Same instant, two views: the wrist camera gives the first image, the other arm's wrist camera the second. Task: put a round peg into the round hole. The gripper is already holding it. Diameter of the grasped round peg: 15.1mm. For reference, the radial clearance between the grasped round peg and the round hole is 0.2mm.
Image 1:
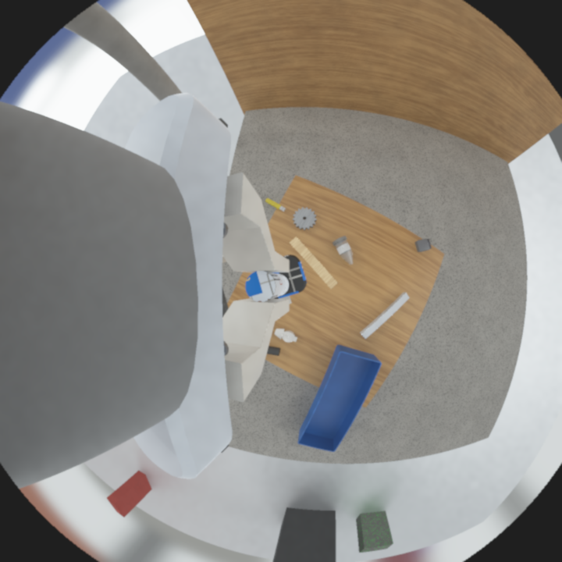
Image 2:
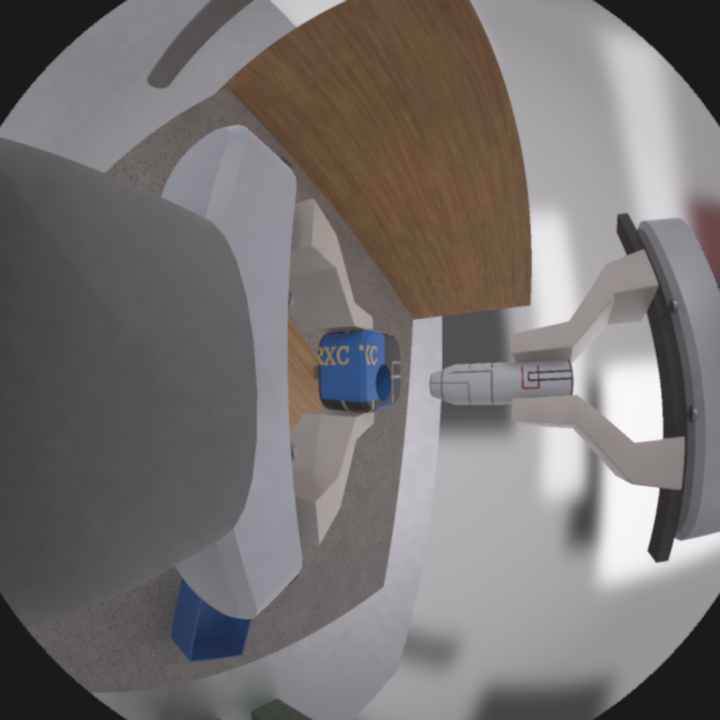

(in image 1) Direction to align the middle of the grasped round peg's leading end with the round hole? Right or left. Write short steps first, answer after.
Tip at (280, 284), round hole at (281, 283)
Gap along the axis ≈ 20.4 mm
Pushed straight in, it lands at (283, 283)
Its miss has a component of 2.6 px right
Scale that way ≈ 1.2 px/mm
Offset = 2.6 / 1.2 = 2.2 mm
=> Left

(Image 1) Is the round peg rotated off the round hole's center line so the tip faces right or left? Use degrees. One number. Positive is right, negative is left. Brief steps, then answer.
Tip at (280, 284)
50 mm back along its center line: (261, 286)
If it were straight, that would be at (265, 287)
The difference has a component of 4.0 px left
At about 1.97 px/mm, that's 4.0 / 1.97 = 2.0 mm
Its back end leans asin(2.0 / 50) = 2° that way, so its tip points right
=> +2

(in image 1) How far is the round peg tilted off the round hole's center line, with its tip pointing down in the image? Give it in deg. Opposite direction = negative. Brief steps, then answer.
Tip at (280, 284)
50 mm back along its center line: (261, 286)
If it were straight, that would be at (265, 287)
The difference has a component of 1.7 px up in the image
At about 2.02 px/mm, that's 1.7 / 2.02 = 0.8 mm
Its back end leans asin(0.8 / 50) = 1° that way, so its tip points down in the image
=> +1
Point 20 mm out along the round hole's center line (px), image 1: (277, 284)
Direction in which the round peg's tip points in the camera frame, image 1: [0.18, 0.00, 0.98]
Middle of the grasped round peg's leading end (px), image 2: (433, 384)
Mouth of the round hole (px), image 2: (384, 382)
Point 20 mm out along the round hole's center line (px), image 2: (430, 383)
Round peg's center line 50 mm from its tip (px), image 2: (561, 381)
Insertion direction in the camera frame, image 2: [-0.86, 0.02, 0.50]
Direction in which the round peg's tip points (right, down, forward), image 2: [-0.85, 0.05, 0.53]
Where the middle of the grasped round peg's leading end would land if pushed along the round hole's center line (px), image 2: (386, 384)
